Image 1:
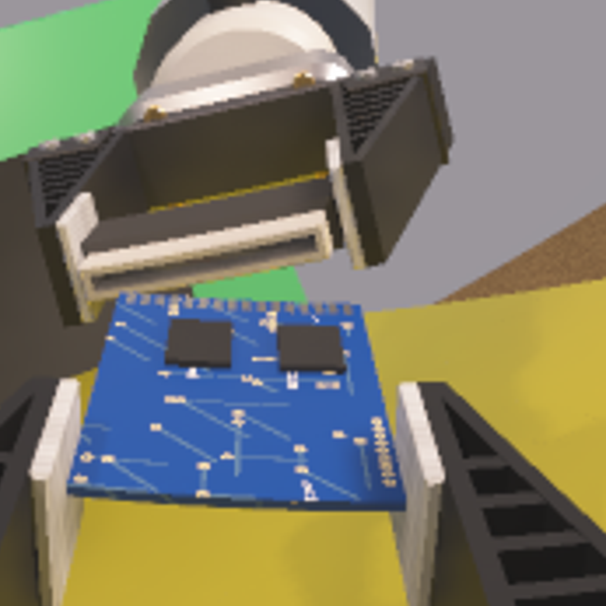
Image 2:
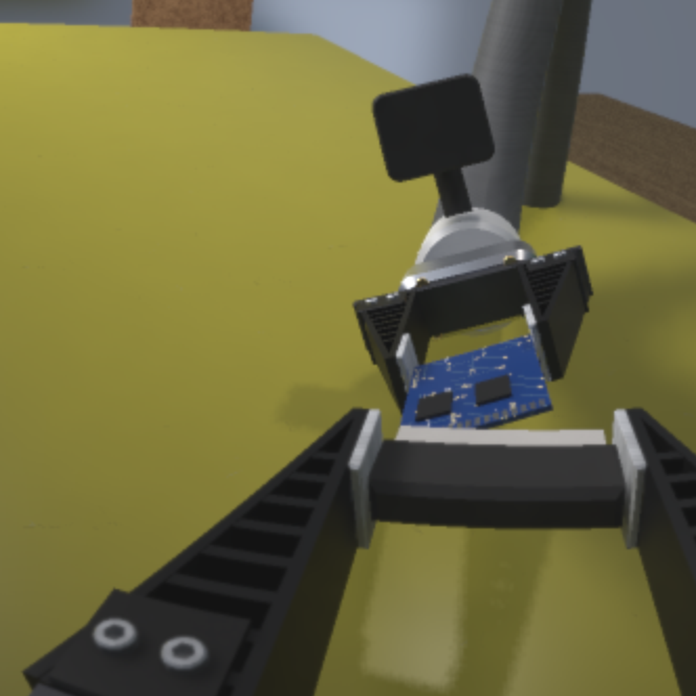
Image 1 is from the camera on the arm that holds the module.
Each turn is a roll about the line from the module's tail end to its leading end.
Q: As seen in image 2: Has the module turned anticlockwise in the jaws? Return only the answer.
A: yes

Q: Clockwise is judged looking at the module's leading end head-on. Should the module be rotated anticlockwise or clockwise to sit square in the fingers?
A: clockwise

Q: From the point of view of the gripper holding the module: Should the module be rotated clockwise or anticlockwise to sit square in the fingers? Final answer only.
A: anticlockwise

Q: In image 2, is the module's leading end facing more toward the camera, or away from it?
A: toward

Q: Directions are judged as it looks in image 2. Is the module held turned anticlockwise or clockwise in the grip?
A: anticlockwise
